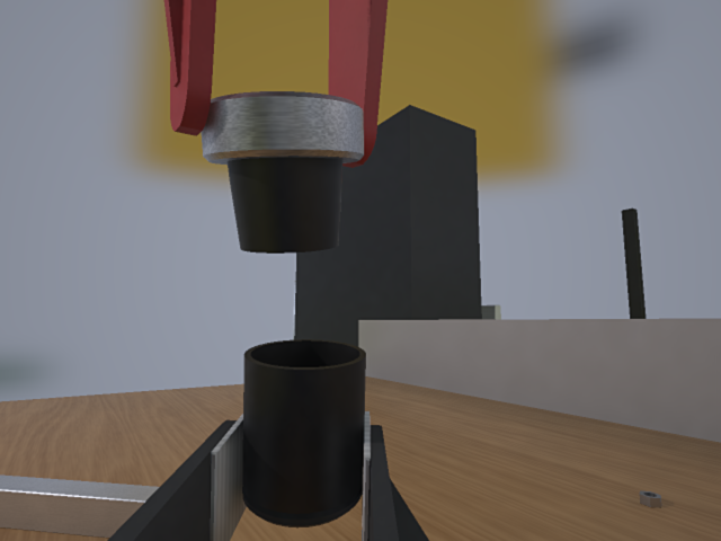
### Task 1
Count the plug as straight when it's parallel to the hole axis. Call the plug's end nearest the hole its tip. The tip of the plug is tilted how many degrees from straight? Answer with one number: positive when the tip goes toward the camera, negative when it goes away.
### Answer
-8°

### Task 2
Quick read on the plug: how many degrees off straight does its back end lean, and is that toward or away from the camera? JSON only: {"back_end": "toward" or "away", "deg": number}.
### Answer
{"back_end": "toward", "deg": 8}

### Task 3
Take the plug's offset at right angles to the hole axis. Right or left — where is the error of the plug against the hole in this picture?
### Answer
Left

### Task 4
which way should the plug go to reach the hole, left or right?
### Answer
right

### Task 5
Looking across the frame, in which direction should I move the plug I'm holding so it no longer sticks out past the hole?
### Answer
To the right.

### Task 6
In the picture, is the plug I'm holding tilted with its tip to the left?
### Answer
No
